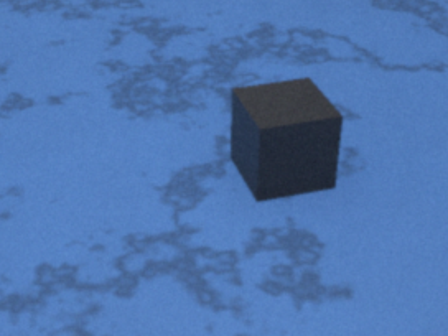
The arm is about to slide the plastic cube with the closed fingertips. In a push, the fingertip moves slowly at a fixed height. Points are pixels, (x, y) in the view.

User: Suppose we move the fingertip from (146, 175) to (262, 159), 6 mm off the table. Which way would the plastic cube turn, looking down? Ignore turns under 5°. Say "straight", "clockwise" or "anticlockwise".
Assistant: clockwise
